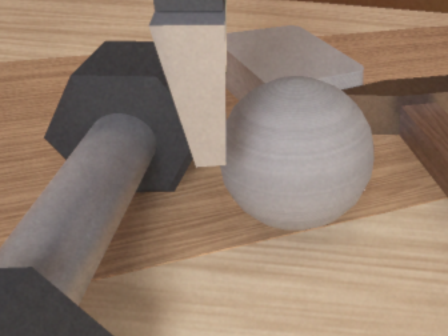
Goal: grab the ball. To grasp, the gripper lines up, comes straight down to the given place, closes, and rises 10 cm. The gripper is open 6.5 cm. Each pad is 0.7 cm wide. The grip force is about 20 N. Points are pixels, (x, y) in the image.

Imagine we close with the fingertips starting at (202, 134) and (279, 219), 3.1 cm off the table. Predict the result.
It slips out as the fingers close.
